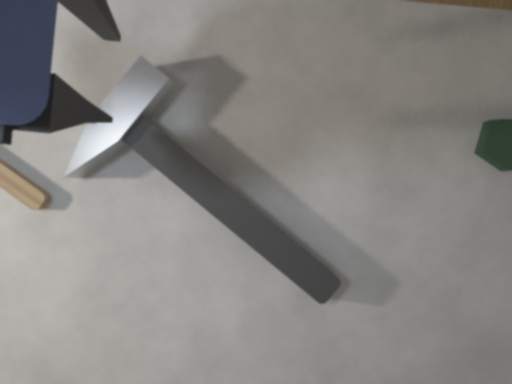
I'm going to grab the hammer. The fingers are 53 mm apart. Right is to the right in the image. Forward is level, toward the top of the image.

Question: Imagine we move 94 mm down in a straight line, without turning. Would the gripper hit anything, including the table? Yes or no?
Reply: Yes
